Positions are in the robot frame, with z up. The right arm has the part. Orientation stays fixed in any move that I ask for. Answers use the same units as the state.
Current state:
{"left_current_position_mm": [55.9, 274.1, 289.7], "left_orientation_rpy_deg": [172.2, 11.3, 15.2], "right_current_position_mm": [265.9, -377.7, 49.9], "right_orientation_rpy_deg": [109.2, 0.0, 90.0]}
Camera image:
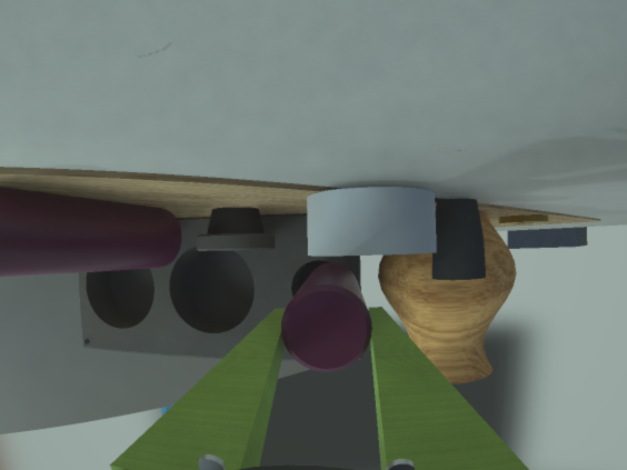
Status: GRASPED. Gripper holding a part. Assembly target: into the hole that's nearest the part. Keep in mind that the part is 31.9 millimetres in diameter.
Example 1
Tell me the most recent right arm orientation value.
[109.2, 0.0, 90.0]
